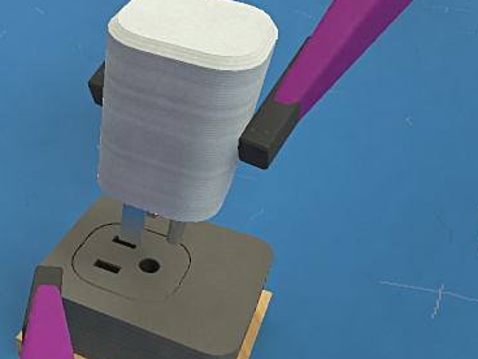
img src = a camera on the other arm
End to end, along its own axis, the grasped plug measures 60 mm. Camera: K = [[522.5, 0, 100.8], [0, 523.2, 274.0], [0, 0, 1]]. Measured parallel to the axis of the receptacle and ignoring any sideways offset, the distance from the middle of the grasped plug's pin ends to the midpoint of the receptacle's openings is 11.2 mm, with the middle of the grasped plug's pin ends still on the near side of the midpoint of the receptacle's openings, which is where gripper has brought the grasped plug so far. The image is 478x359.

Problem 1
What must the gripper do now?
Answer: Tilt the grasped plug's top 2° to the left and 5° further from the camera, pivoting on its bottom. Twist it 3° clockwise, as seen from its top. Move the grasped plug 6.0 mm to the left. Then slide it straight in.
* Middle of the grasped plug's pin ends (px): (154, 233)
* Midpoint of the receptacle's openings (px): (131, 259)
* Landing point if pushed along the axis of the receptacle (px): (151, 262)
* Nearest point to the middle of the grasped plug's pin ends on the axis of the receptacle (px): (134, 230)
